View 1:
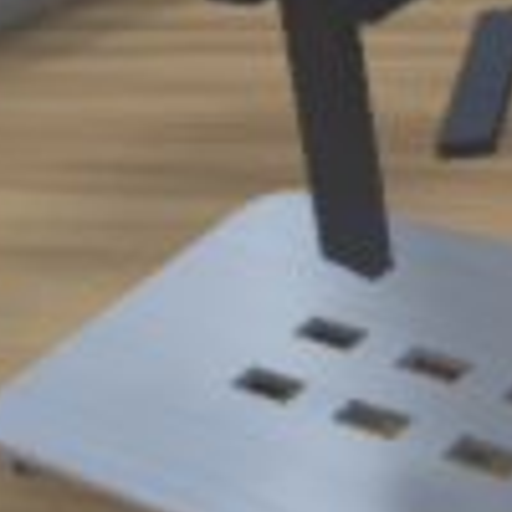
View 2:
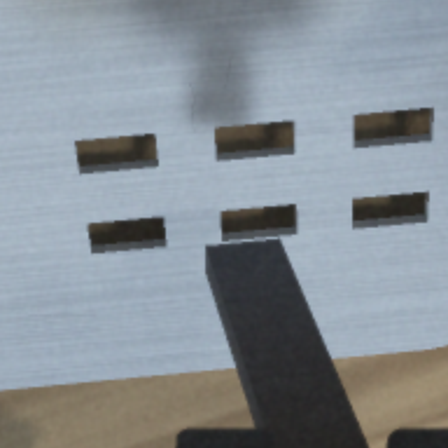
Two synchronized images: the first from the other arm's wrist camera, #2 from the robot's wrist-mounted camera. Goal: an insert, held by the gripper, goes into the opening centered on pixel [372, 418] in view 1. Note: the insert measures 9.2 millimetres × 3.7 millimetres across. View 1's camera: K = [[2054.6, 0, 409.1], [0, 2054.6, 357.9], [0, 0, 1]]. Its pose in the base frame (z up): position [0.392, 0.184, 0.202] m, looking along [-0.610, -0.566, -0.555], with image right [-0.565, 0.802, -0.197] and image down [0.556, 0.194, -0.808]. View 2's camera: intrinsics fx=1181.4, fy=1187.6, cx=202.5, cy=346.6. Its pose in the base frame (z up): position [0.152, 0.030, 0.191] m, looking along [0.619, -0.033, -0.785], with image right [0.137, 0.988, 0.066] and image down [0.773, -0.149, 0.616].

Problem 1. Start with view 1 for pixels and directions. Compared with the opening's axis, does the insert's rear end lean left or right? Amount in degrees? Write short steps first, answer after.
Tip at (357, 265)
30 mm back along its center line: (325, 55)
If it were straight, that would be at (303, 50)
The difference has a component of 19.7 px right
At about 8.62 px/mm, that's 19.7 / 8.62 = 2.3 mm
Its rear end leans asin(2.3 / 30) = 4° that way, so its tip points left
Answer: 4 degrees right

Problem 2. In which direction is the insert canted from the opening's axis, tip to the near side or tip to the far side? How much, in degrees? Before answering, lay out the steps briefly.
If it were straight, the insert would be seen about 59° from end-on
It's seen about 55° from end-on
Its rear end leans 59 - 55 = 4° to the near side, so its tip points to the far side
Answer: 4 degrees to the far side

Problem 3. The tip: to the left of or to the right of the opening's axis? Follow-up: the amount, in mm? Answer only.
3.0 mm right

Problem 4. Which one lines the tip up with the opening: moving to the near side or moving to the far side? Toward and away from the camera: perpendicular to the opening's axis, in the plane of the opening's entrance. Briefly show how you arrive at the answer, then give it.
View 1: tip at (357, 265), opening at (372, 418)
View 2: tip at (241, 252), opening at (259, 222)
Let g be the gap along the axis, d the offset away from view 1's camera, and s the offset to the right in view 1
s ≈ 3.0 mm
In view 1 it looks 18.9 mm out along the axis: 0.82 g + 0.57 d = 18.9
In view 2 it looks 3.1 mm out along the axis: 0.54 g - 0.63 d - 0.55 s = 3.1
Solving: g = 17.7 mm, d = 7.7 mm
Answer: near side

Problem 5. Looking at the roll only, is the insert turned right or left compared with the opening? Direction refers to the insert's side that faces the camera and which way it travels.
left

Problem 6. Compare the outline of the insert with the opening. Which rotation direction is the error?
Clockwise

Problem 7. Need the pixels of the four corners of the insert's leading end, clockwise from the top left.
(326, 260), (341, 249), (389, 271), (374, 282)

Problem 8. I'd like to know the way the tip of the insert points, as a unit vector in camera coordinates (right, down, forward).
[0.11, 0.78, 0.62]

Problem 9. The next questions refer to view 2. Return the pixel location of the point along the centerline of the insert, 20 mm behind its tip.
(278, 352)

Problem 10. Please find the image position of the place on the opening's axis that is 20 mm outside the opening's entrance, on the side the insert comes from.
(275, 309)

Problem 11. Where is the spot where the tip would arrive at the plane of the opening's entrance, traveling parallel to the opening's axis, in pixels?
(229, 178)

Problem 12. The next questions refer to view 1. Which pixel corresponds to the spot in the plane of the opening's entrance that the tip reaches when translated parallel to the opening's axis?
(386, 380)

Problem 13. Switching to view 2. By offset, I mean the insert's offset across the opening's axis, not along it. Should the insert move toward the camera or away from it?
away
